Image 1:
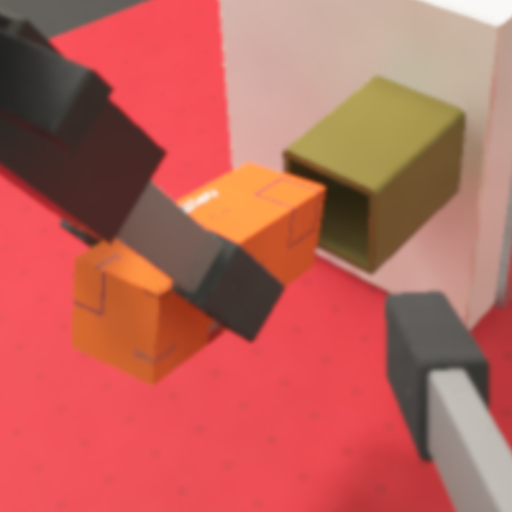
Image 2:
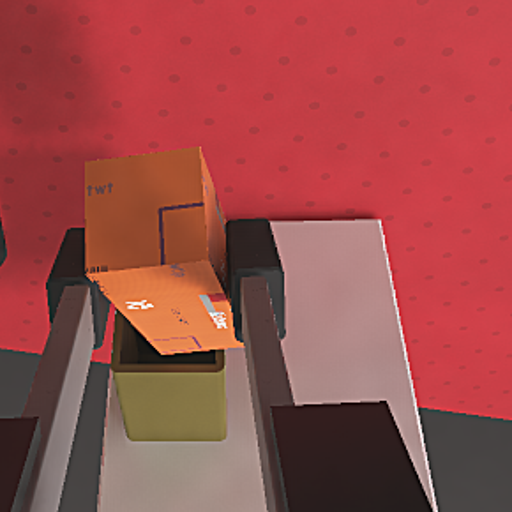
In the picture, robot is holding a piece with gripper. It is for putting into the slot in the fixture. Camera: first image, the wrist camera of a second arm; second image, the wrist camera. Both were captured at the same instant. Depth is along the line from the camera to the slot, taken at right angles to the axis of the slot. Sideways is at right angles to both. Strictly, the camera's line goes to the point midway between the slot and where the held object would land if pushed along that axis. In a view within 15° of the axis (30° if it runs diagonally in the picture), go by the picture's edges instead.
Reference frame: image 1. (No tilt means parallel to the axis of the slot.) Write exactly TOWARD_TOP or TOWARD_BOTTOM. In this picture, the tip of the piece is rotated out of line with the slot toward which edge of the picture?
TOWARD_BOTTOM
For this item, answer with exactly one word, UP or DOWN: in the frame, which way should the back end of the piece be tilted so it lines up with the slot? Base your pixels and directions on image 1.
DOWN
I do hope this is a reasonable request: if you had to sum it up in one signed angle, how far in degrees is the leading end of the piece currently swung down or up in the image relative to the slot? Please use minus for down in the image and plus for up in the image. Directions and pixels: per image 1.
-4.6°
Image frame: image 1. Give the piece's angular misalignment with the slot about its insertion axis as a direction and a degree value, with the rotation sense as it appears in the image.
anticlockwise 2.7 deg
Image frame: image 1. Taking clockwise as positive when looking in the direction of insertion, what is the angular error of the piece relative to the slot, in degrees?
-2.7°
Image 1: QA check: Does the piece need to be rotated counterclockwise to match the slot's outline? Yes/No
No
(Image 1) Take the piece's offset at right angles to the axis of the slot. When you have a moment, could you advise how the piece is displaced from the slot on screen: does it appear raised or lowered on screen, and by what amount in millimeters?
Raised, 8 mm
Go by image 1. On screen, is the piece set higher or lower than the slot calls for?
higher
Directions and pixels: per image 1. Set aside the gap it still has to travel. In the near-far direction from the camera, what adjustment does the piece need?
Move it nearer the camera.
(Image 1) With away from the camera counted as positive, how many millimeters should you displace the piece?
-5 mm
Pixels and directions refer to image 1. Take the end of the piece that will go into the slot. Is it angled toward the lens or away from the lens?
Away from the lens
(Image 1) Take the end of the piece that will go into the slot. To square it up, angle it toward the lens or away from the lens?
Toward the lens
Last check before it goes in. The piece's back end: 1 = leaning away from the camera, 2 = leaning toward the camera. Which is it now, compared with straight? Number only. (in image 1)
2
